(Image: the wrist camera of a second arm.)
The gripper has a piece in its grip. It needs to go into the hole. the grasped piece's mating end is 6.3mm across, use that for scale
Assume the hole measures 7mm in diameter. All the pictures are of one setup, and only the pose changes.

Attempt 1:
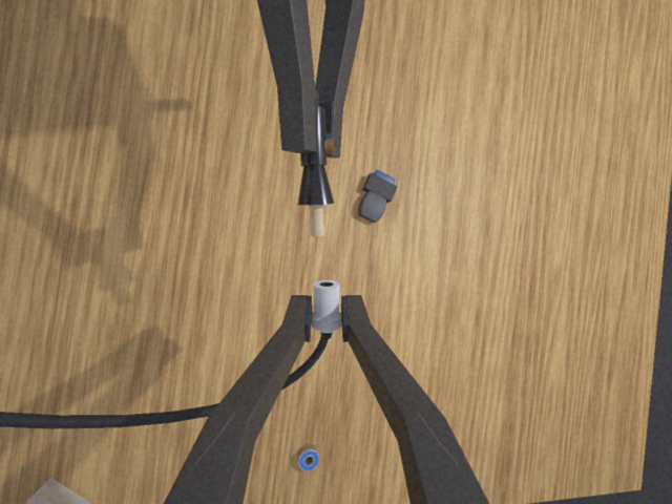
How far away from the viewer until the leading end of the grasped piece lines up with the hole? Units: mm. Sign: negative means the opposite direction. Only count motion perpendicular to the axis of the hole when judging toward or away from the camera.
2.2
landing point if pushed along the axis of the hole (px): (317, 285)

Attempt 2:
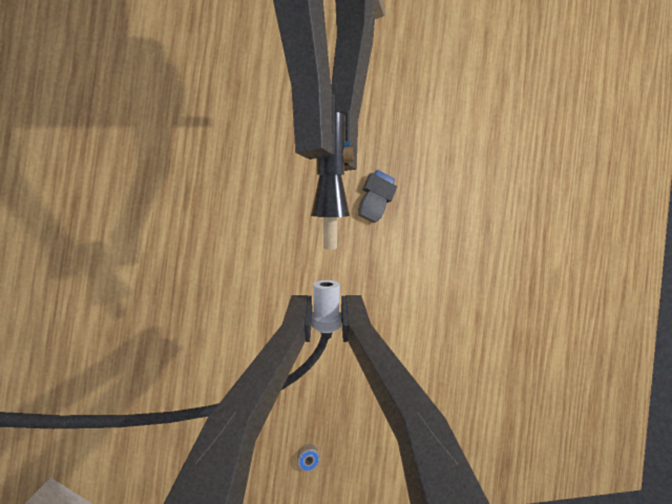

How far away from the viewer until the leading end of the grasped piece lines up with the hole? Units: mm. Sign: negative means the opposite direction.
10.4
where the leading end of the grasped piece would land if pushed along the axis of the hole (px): (329, 291)

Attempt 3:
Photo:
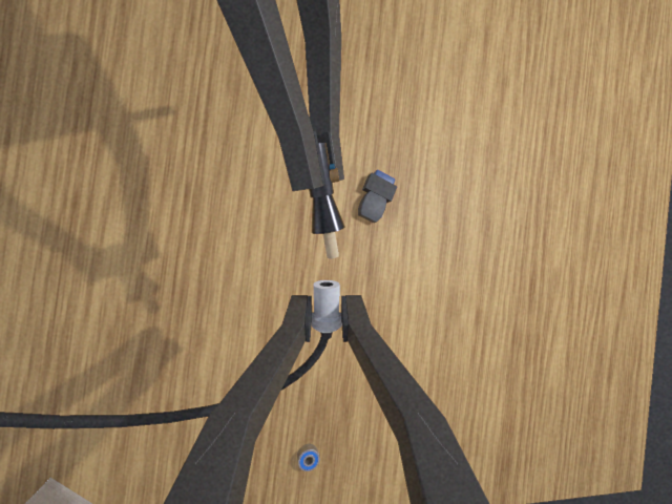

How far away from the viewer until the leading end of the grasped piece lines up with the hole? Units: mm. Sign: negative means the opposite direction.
-6.5
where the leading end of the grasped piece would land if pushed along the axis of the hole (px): (332, 280)

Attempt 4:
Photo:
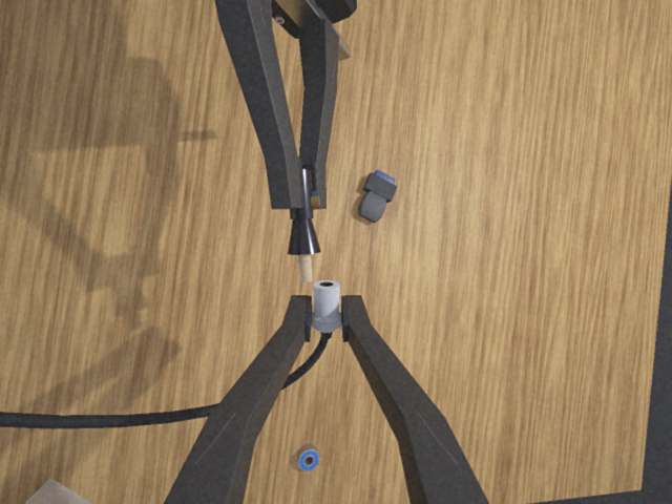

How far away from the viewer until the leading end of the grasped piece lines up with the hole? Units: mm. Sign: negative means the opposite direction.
-2.0
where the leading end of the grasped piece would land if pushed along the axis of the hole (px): (306, 283)

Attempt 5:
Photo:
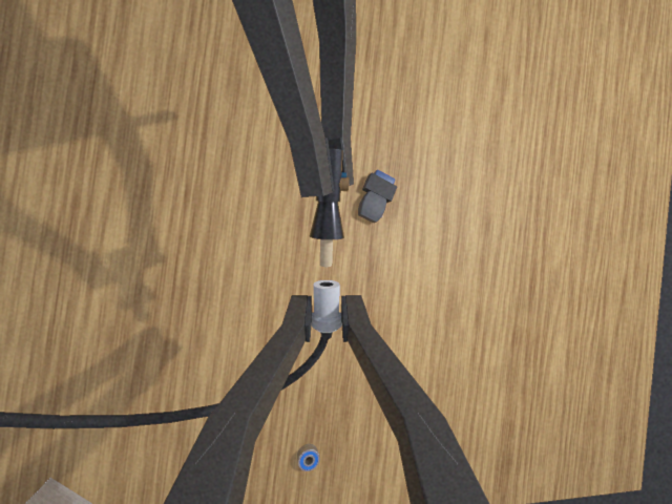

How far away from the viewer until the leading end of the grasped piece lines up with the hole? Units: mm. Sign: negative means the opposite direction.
-1.3
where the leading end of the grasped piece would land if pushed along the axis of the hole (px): (325, 283)
